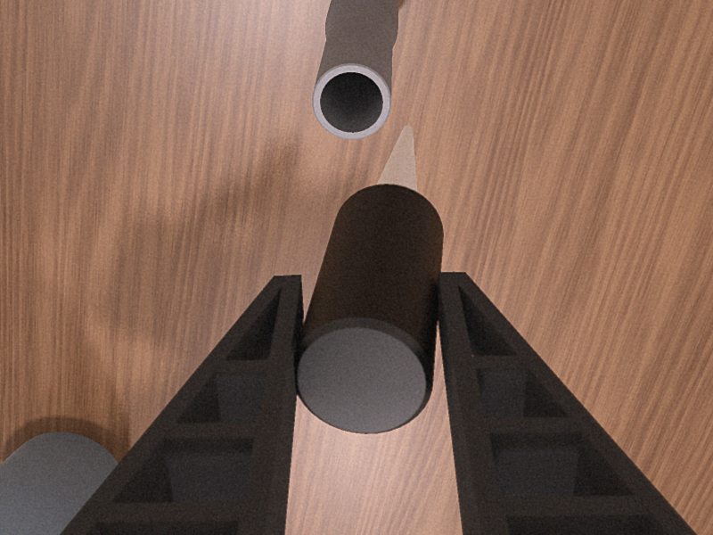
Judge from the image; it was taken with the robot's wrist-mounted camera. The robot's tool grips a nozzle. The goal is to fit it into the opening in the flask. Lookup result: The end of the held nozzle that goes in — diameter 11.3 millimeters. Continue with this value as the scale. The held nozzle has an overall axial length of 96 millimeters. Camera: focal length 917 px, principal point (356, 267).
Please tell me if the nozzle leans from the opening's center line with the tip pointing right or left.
Right

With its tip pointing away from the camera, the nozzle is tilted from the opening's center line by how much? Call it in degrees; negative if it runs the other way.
0

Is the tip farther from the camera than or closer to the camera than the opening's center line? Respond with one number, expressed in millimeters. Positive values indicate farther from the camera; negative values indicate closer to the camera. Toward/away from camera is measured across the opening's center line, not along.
0.7
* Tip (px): (407, 130)
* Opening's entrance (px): (351, 102)
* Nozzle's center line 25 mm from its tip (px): (399, 174)
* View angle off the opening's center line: 19 deg
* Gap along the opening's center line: 14.3 mm
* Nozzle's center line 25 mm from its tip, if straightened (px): (408, 174)
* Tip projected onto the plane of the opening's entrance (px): (407, 108)
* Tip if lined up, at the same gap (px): (348, 123)
